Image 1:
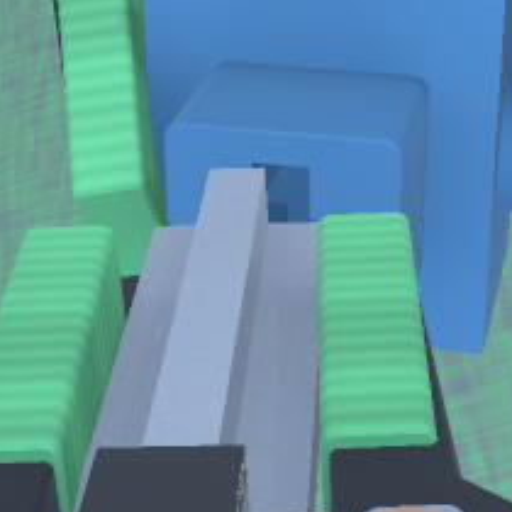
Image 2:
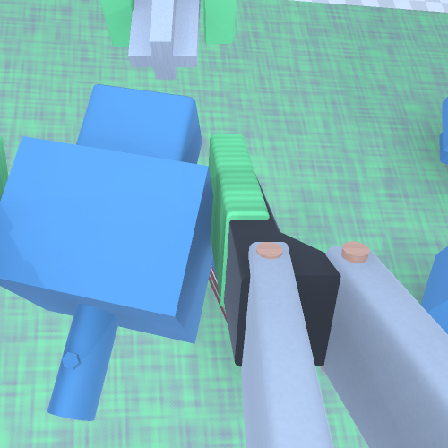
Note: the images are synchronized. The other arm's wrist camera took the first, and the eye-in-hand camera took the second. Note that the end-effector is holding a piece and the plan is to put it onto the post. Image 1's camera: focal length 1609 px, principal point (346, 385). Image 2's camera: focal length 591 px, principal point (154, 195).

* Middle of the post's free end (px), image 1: (243, 248)
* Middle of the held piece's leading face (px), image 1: (281, 243)
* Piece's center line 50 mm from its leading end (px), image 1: (359, 94)
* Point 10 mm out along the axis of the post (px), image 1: (250, 210)
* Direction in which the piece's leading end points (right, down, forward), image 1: [-0.19, 0.49, -0.85]
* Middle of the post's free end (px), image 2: (163, 61)
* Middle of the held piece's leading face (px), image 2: (150, 114)
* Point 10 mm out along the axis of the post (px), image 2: (160, 94)
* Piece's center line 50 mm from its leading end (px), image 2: (103, 295)
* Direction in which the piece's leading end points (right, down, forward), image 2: [0.23, -0.92, 0.31]
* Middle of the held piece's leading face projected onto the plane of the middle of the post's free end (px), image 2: (154, 72)
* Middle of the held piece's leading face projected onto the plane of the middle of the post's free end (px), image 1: (274, 295)

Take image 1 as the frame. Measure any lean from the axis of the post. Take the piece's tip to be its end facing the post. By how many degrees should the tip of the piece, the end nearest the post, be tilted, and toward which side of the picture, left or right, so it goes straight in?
9° to the right

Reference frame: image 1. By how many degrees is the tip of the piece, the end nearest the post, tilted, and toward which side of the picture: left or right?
9° to the left

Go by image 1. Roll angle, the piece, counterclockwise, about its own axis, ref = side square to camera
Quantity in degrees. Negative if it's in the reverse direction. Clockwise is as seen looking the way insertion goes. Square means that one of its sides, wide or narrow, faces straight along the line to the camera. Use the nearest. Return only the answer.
-25

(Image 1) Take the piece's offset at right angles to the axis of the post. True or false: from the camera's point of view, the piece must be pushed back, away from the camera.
False

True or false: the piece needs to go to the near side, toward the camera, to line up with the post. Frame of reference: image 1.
True

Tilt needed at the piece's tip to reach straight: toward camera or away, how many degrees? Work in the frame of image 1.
Toward, 2°

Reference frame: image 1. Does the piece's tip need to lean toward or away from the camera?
It needs to lean toward the camera.

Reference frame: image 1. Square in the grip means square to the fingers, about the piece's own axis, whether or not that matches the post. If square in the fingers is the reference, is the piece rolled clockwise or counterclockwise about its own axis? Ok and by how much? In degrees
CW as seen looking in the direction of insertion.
Counterclockwise, 9°

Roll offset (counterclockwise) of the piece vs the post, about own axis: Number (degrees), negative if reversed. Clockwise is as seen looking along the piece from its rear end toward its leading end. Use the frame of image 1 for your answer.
+3
